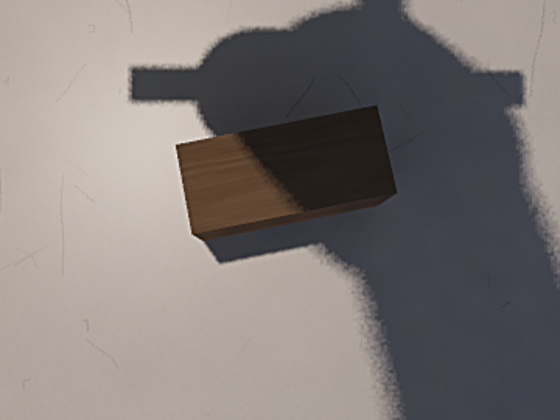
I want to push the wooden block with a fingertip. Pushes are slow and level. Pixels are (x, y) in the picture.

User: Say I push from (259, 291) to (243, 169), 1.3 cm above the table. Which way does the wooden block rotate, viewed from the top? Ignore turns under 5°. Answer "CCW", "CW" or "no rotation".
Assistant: CW
